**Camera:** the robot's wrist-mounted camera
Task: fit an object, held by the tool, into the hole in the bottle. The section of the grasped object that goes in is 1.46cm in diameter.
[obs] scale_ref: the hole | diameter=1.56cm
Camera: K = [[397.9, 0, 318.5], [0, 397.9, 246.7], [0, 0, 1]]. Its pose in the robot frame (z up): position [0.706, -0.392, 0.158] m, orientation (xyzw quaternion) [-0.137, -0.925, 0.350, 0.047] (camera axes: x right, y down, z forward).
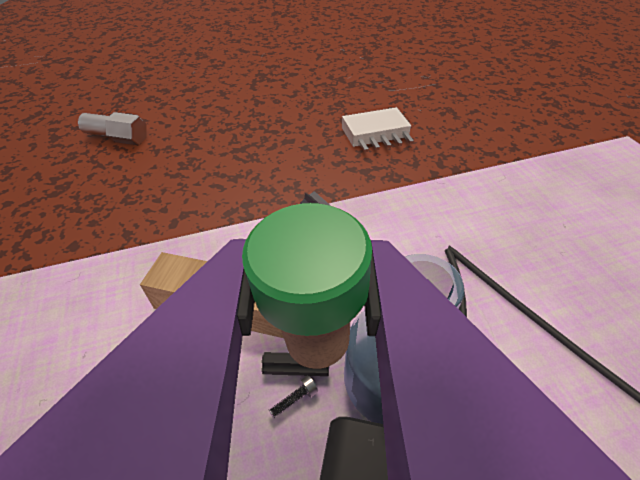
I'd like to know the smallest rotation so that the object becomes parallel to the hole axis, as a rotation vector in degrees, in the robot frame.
[0, -3, 0]
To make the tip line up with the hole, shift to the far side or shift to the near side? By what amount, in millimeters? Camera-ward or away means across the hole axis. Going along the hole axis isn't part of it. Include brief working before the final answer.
Tip at [317, 338], hole at [426, 281]
Gap along the axis ≈ 15.2 mm
Pushed straight in, it lands at [318, 368]
Its miss has a component of 107.1 px to the near side
Scale that way ≈ 3.24 px/mm
Offset = 107.1 / 3.24 = 33.1 mm
So: Far side, 33.1 mm
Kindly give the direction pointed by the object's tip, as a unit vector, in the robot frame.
[-0.05, -0.01, -1.00]
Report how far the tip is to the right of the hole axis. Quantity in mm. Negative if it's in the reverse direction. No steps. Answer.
-23.3
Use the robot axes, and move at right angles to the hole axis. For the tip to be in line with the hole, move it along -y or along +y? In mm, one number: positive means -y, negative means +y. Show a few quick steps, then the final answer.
Move right ≈ 23.3 mm, along [-0.85, 0.52, 0.00]
Move to the far side ≈ 33.0 mm, along [-0.52, -0.85, 0.00]
y: 23.3 × 0.52 + 33.0 × -0.85 = -15.9 mm
So: 15.9
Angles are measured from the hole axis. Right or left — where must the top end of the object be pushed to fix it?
It must be pushed to the right.
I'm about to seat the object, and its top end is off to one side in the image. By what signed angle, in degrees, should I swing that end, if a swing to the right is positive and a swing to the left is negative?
2°
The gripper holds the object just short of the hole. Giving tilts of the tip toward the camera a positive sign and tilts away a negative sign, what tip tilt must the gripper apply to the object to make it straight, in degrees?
+2°
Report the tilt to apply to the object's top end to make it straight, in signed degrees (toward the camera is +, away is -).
-2°
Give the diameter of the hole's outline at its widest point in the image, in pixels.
56 px
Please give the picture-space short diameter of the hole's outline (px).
42 px
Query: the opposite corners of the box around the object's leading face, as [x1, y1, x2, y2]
[286, 310, 349, 368]
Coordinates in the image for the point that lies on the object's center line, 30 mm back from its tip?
[306, 248]
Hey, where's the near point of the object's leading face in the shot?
[309, 367]
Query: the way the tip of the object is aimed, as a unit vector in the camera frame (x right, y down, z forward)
[0.05, 0.65, 0.76]
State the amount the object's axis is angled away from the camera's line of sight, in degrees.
28°
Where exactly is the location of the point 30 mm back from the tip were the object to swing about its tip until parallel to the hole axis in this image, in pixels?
[315, 245]
